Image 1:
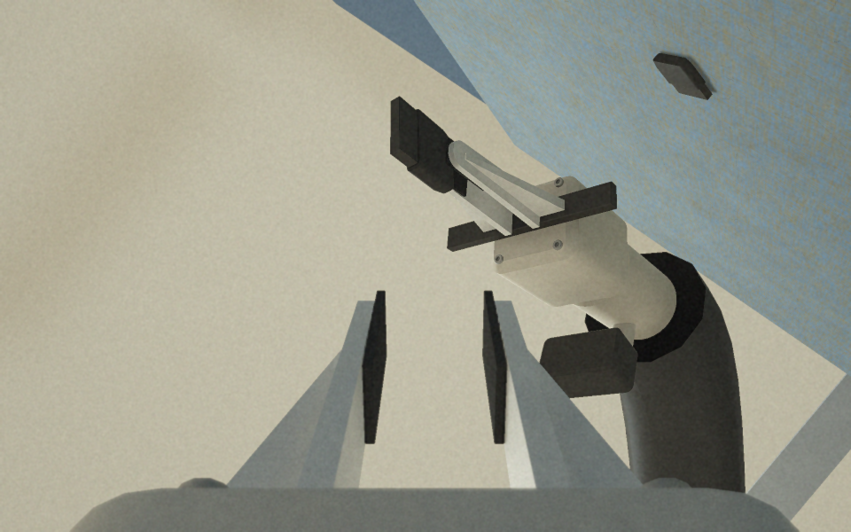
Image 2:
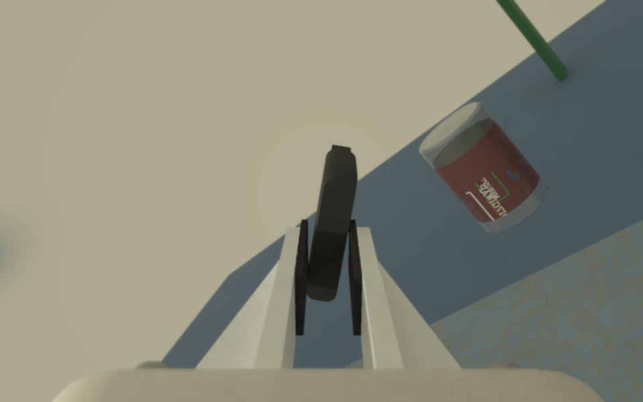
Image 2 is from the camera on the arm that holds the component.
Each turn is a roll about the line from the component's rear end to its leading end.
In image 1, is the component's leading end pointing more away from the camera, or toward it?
toward
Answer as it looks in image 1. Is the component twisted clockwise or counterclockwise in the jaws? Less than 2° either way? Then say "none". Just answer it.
counterclockwise
